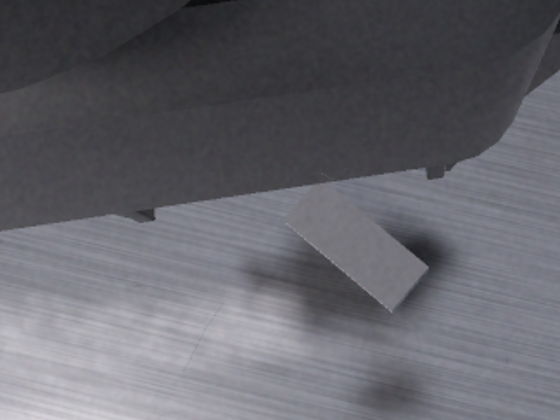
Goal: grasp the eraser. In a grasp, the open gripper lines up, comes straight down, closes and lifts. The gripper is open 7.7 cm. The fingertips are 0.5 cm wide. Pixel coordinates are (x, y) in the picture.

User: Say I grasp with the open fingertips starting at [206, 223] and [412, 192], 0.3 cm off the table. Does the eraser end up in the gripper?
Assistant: No.
